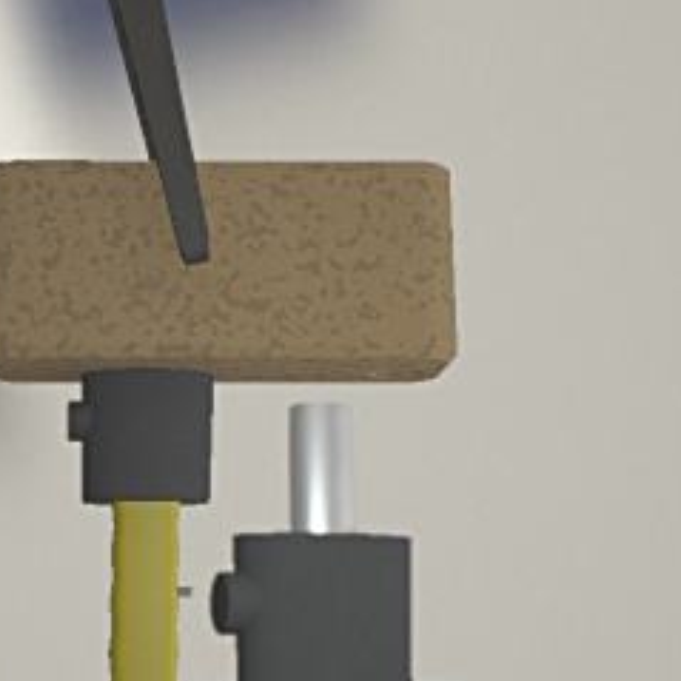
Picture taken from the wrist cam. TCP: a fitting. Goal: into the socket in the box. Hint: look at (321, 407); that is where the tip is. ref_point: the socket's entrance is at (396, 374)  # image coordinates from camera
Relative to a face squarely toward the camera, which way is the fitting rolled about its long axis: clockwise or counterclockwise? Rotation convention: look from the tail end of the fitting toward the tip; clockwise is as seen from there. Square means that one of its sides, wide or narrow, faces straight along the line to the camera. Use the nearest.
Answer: Clockwise

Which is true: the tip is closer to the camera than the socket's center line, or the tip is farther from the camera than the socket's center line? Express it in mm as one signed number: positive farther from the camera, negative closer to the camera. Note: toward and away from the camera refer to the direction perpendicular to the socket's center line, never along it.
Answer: -50

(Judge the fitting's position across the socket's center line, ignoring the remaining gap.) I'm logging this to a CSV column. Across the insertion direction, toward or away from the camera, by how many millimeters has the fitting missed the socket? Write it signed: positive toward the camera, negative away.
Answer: 50

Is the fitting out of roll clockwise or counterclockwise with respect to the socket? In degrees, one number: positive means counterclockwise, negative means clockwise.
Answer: -19

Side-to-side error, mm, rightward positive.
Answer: -9 mm

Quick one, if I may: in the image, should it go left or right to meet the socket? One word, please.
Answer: right
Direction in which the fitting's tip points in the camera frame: [0.00, -0.98, 0.21]

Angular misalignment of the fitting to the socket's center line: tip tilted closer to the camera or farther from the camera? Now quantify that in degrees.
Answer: 0 degrees
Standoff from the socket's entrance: 14 mm
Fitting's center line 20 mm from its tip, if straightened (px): (324, 604)
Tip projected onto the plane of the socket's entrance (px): (319, 276)
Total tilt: 0 degrees
